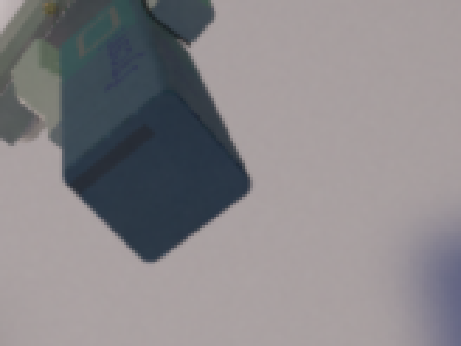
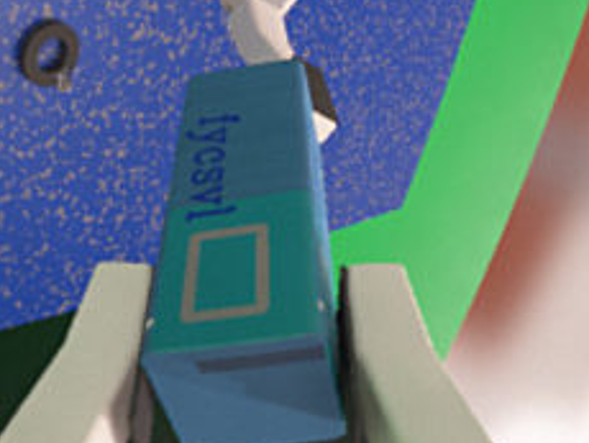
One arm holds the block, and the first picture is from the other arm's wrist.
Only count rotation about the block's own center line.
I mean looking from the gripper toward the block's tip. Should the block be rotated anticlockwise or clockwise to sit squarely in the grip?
Clockwise

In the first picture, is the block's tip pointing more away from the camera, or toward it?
Toward

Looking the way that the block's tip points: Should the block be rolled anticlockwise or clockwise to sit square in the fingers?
Clockwise

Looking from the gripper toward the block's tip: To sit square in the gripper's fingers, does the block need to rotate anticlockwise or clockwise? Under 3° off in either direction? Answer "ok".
Clockwise
